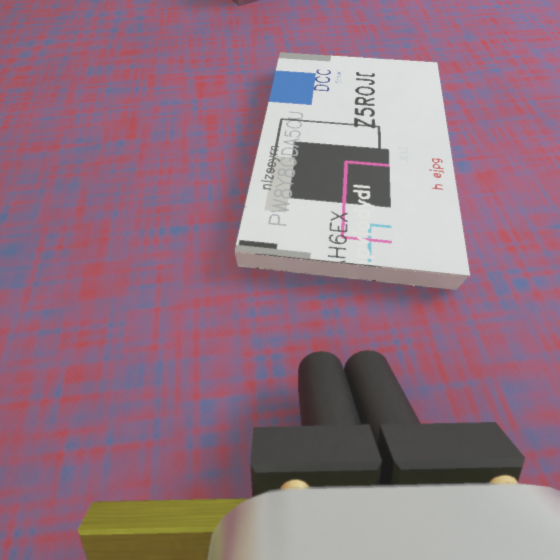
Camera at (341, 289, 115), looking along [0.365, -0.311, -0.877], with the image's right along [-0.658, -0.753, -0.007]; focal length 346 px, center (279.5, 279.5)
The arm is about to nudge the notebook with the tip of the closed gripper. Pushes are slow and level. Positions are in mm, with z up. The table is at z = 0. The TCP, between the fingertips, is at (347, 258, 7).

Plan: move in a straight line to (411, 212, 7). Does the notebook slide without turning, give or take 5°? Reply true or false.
false

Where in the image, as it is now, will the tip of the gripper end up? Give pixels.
(309, 187)

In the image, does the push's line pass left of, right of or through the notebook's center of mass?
Left of it

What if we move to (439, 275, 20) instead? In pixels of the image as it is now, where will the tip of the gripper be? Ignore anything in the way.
(129, 202)

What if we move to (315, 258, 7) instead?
(428, 466)
